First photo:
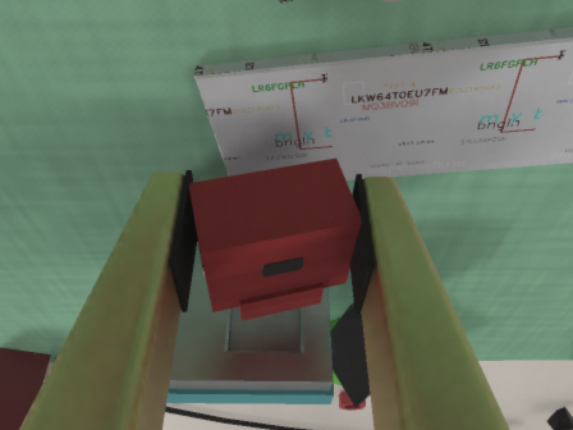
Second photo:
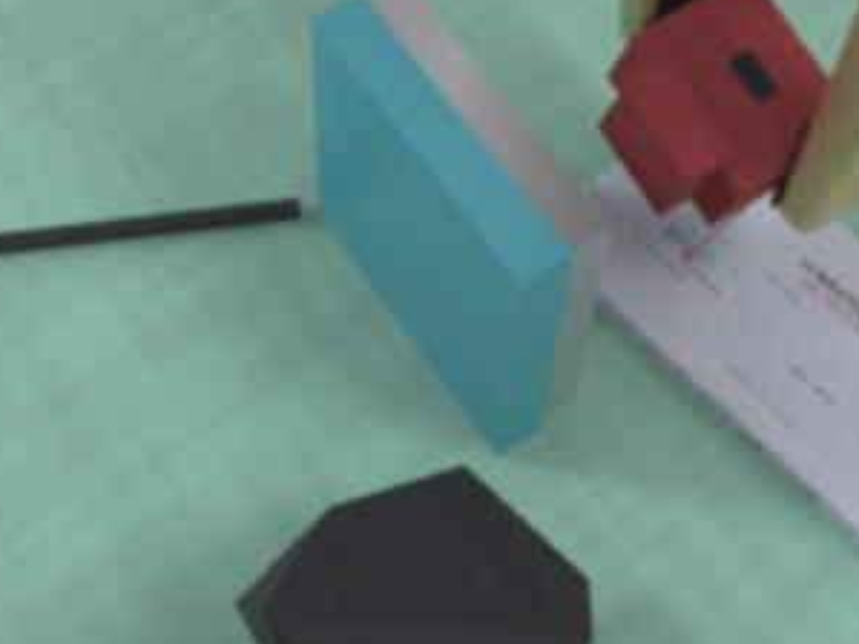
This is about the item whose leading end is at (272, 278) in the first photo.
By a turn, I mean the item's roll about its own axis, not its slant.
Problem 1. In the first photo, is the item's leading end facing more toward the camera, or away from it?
Away
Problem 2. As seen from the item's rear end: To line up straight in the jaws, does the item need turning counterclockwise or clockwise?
Clockwise
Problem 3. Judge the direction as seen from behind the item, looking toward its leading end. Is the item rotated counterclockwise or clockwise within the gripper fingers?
Counterclockwise
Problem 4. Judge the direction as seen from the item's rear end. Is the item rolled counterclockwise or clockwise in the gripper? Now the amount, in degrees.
14 degrees counterclockwise
